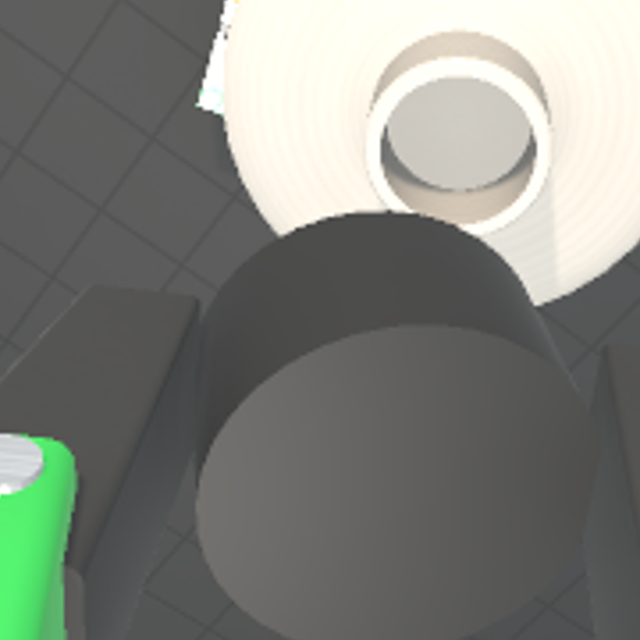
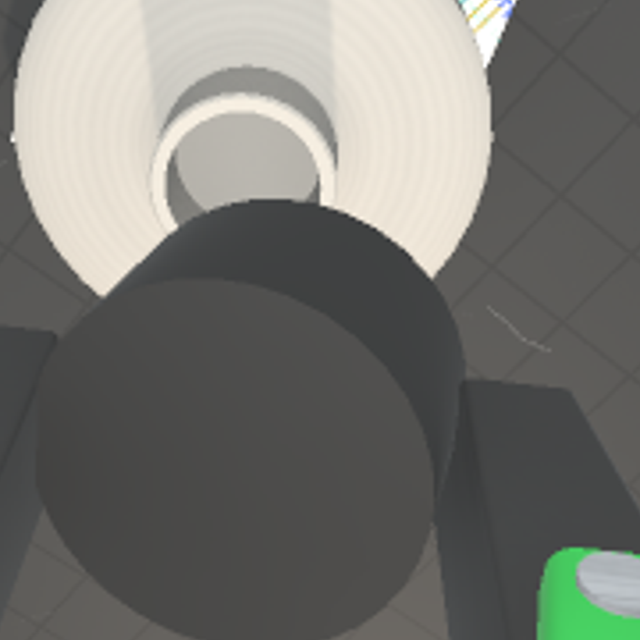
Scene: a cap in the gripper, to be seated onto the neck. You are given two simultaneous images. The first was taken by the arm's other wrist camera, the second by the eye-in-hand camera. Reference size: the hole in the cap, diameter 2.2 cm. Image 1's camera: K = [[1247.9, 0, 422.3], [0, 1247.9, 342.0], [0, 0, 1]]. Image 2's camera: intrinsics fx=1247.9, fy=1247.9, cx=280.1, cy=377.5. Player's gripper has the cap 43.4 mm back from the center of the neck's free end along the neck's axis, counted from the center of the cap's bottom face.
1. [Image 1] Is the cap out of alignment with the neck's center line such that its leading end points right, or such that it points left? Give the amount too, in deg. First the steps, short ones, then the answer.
Leading end at (369, 368)
10 mm back along its center line: (389, 445)
If it were straight, that would be at (358, 441)
The difference has a component of 31.6 px right
At about 14.58 px/mm, that's 31.6 / 14.58 = 2.2 mm
Its tail end leans asin(2.2 / 10) = 13° that way, so its leading end points left
Answer: left, 13°
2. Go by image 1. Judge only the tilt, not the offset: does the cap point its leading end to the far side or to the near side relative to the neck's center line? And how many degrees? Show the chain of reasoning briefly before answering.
Leading end at (369, 368)
10 mm back along its center line: (389, 445)
If it were straight, that would be at (358, 441)
The difference has a component of 3.7 px to the far side
At about 12.22 px/mm, that's 3.7 / 12.22 = 0.3 mm
Its tail end leans asin(0.3 / 10) = 2° that way, so its leading end points to the near side
Answer: near side, 2°
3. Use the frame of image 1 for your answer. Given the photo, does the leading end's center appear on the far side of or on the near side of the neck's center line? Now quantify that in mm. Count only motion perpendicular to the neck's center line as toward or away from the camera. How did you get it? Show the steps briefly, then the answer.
Image 1: leading end at (369, 368), neck at (457, 152)
Image 2: leading end at (287, 369), neck at (242, 188)
Let g be the gap along the axis, d the offset away from image 1's camera, and s the offset to the right in image 1
s ≈ -6.0 mm
In image 1 it looks 16.3 mm out along the axis: 0.34 g + 0.94 d + 0.06 s = 16.3
In image 2 it looks 12.4 mm out along the axis: 0.34 g - 0.93 d + 0.1 s = 12.4
Solving: g = 43.6 mm, d = 2.0 mm
Answer: far side, 2.0 mm
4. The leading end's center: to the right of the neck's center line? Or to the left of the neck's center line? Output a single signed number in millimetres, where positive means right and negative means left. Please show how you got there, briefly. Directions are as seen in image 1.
Leading end at (369, 368), neck at (457, 152)
Gap along the axis ≈ 43.4 mm
Pushed straight on, it lands at (399, 166)
Its miss has a component of 56.7 px left
Scale that way ≈ 9.46 px/mm
Offset = 56.7 / 9.46 = 6.0 mm
Answer: -6.0
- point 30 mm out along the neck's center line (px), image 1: (453, 275)
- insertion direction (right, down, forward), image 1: [0.04, -0.48, 0.88]
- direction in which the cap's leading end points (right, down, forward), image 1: [-0.18, -0.51, 0.84]
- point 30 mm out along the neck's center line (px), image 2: (219, 310)
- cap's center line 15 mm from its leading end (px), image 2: (230, 466)
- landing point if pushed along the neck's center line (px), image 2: (301, 174)
